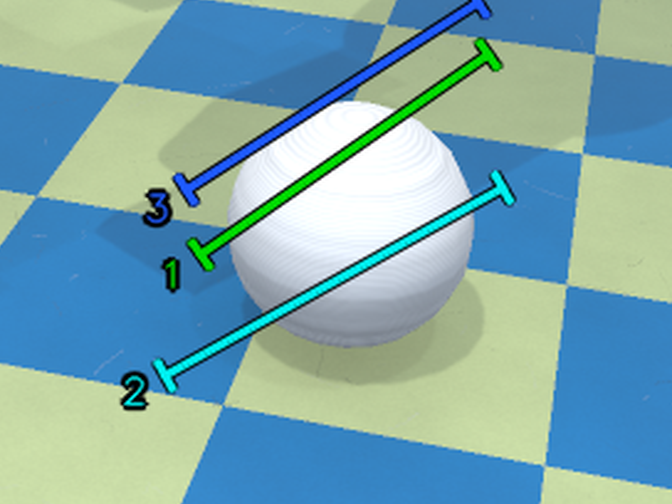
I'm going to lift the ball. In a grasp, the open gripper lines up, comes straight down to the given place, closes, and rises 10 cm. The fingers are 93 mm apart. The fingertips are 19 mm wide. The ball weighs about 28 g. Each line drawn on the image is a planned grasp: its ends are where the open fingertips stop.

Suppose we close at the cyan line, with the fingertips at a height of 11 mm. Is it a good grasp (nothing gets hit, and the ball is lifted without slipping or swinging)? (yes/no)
yes
